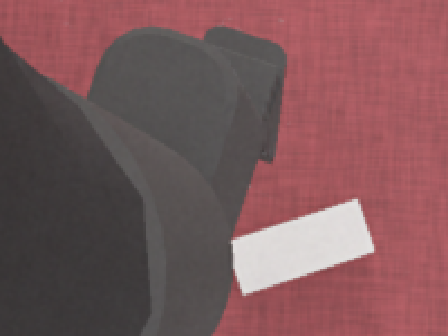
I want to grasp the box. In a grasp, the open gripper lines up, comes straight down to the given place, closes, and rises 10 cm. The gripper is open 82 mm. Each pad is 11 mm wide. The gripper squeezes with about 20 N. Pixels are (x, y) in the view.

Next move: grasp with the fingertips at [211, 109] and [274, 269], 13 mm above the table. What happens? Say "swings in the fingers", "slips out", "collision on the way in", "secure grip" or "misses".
collision on the way in
